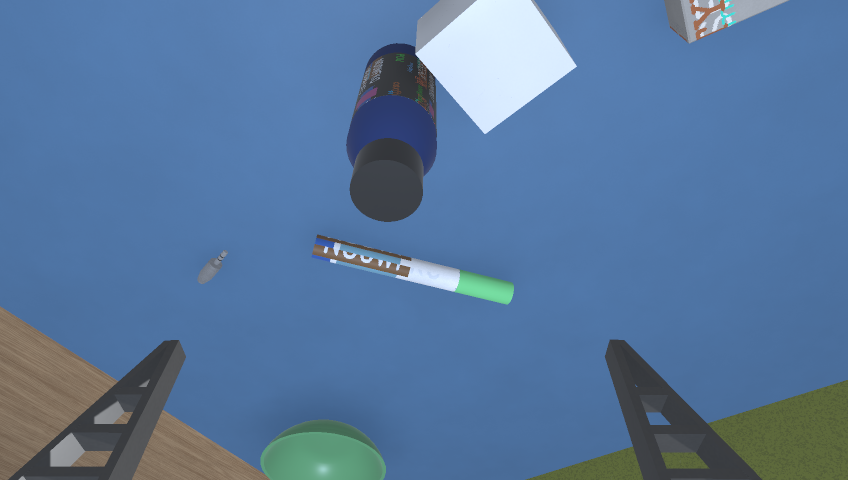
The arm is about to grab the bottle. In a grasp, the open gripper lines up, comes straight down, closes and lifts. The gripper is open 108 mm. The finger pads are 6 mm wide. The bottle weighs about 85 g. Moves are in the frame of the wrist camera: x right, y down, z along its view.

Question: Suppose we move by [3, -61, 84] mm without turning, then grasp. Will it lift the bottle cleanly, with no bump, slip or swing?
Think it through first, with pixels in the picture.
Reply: Open fingertips: [280, 159] and [543, 157]
Their height above the table: 94 mm
Way in: clear.
The fingers overlap it by 21 mm from their tips.
Width at the pads: 31 mm
Once gripped, the pads press on it about 10° from head-on.
Weight: about 85 g
Center of mass: [395, 120], 3 mm horizontally from the middle of where it's gripped
The pads can hold that.
Answer: Yes.
